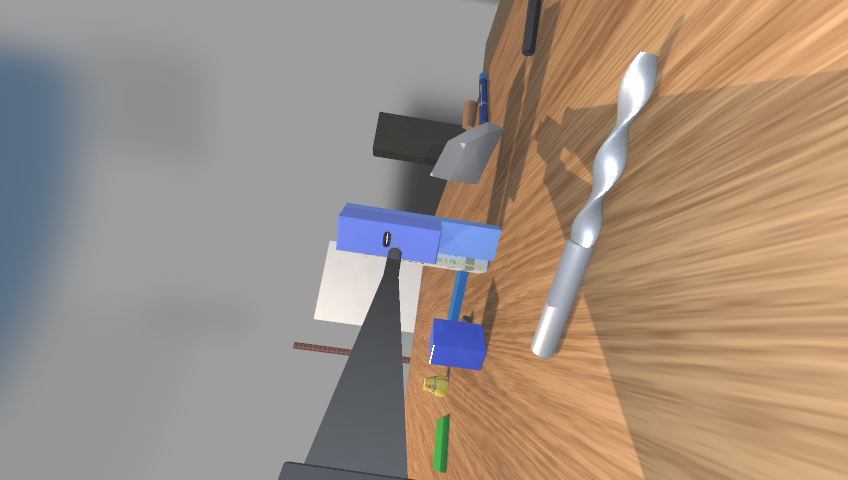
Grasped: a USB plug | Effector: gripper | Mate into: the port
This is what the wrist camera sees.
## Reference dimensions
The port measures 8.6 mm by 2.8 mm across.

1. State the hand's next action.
Swing the USB plug's back end 6.7° closer to the camera, pivoting on its leading end. Roll it 3.2° counterclockwise, as seen from its back end. Shift the USB plug 6 mm left and 1 mm closer to the camera. Then guide it straight in.
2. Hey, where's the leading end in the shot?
[395, 250]
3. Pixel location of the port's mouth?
[386, 239]
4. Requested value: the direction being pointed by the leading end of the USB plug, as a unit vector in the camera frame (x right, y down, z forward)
[0.03, -0.49, 0.87]
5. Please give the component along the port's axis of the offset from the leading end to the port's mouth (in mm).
10
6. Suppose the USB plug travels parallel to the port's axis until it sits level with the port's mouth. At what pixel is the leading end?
[396, 243]
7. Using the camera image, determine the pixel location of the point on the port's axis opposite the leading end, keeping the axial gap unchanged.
[385, 246]
